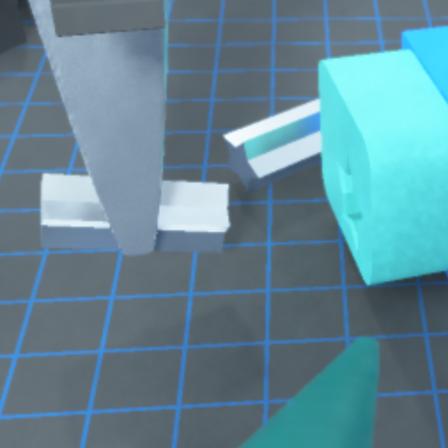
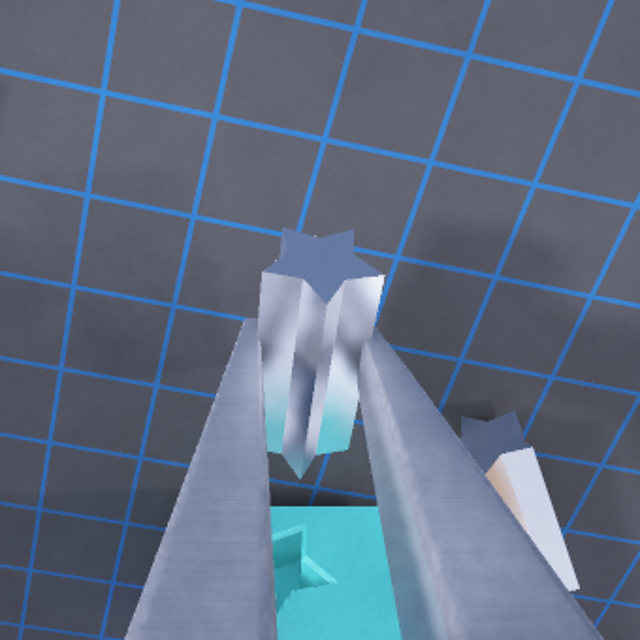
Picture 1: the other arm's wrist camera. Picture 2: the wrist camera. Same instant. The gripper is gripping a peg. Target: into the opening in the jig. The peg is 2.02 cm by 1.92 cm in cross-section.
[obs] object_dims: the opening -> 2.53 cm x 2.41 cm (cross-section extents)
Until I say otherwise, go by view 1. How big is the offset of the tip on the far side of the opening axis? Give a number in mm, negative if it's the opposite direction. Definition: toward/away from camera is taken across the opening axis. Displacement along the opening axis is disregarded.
5
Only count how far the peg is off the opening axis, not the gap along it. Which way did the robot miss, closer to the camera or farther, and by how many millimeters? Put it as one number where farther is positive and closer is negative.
+5 mm
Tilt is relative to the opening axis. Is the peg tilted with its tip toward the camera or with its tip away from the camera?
It's tilted 6° with its tip away from the camera.
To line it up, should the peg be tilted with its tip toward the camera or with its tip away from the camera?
Tilt it 6° with its tip toward the camera.
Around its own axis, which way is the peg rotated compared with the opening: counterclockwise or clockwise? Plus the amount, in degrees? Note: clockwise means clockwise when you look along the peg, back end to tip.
0°
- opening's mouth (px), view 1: (349, 201)
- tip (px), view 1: (222, 215)
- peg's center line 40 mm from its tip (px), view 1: (72, 208)
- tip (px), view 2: (297, 434)
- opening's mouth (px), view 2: (271, 564)
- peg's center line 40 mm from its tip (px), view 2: (317, 293)
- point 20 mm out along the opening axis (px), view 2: (272, 497)
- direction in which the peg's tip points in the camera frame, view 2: [-0.04, 0.77, 0.64]
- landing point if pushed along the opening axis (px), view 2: (291, 560)
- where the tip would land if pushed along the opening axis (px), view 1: (345, 195)
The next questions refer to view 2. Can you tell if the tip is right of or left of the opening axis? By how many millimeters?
right, 5 mm
